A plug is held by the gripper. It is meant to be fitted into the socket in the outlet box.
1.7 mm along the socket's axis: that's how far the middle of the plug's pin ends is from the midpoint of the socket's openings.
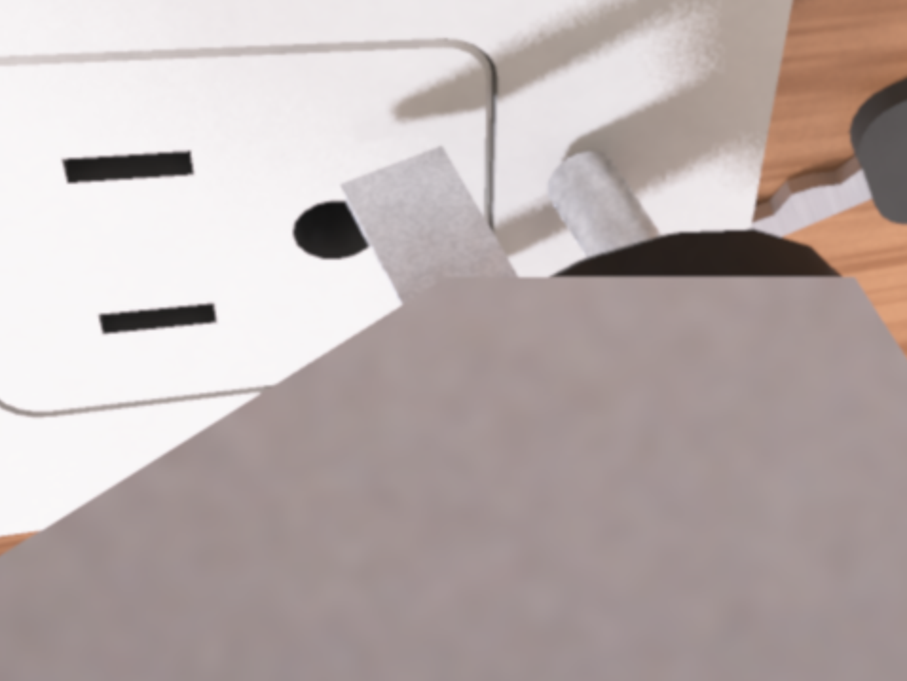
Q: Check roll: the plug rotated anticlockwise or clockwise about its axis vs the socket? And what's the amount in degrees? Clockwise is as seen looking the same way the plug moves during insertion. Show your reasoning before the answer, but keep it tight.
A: Across its tip, its midline runs from [369, 257] to [610, 162]
Matched to the socket, that would run from [365, 237] to [611, 182]
So it's rolled about 13° anticlockwise
Answer: 13° anticlockwise
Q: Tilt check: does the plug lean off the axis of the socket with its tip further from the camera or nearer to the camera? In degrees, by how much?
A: 1° nearer
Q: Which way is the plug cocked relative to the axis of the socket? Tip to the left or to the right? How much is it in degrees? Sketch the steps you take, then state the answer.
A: Tip at [493, 208]
10 mm back along its center line: [556, 315]
If it were straight, that would be at [523, 320]
The difference has a component of 33.4 px to the right
At about 16.88 px/mm, that's 33.4 / 16.88 = 2.0 mm
Its tail end leans asin(2.0 / 10) = 12° that way, so its tip points to the left
Answer: 12° left
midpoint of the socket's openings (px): [235, 238]
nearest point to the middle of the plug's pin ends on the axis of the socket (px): [238, 257]
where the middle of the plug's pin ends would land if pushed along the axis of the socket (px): [488, 191]
